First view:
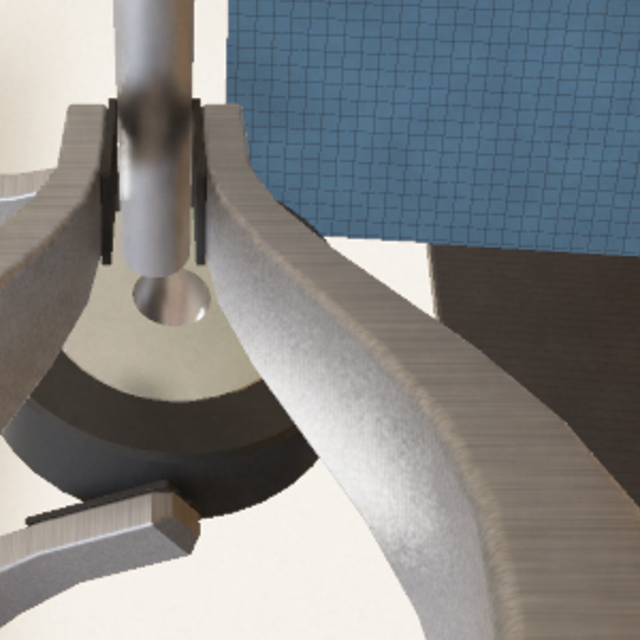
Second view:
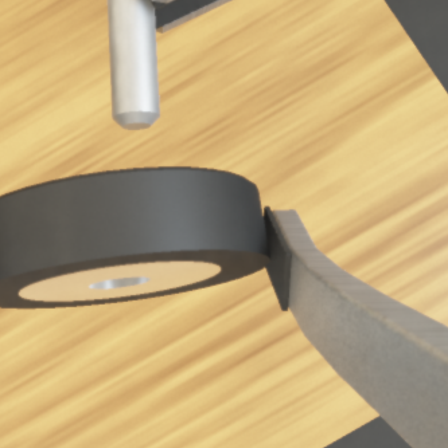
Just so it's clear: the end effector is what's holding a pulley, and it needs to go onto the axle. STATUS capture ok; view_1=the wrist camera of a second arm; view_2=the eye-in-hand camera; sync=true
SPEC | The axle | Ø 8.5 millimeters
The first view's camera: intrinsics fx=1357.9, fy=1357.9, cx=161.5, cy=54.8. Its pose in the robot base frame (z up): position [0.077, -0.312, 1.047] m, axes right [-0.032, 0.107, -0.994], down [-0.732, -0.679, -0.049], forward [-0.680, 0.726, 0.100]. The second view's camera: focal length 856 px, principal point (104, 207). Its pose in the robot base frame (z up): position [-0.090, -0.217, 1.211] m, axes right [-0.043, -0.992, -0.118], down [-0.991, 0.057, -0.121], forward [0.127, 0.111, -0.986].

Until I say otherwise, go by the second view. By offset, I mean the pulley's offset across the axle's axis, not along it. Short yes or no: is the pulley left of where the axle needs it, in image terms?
Yes
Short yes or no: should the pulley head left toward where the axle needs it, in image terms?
No
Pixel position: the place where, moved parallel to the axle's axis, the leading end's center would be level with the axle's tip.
(107, 130)
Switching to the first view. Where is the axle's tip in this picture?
(156, 258)
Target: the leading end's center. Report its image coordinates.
(171, 295)
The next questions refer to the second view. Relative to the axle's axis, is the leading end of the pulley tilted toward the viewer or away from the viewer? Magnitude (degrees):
away, 4.7 degrees
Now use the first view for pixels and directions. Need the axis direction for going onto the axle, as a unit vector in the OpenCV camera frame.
[0.00, -0.73, -0.68]
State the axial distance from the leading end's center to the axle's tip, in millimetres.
14.4 mm
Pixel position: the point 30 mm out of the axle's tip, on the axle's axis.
(157, 393)
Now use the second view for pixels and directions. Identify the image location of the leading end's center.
(110, 210)
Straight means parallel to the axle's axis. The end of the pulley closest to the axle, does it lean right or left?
It leans left.
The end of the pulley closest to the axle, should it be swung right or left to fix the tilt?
It should be swung right.
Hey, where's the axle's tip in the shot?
(136, 126)
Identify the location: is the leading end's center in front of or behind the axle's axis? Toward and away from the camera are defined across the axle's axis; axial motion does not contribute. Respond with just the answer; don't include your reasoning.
behind
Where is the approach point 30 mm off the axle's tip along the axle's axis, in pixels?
(144, 297)
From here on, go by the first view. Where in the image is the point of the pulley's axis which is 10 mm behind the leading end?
(165, 343)
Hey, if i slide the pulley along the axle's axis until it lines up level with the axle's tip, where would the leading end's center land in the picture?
(172, 226)
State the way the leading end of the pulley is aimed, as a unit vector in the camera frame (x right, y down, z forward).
[0.08, -0.78, -0.62]
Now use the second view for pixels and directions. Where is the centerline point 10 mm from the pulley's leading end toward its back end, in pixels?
(117, 265)
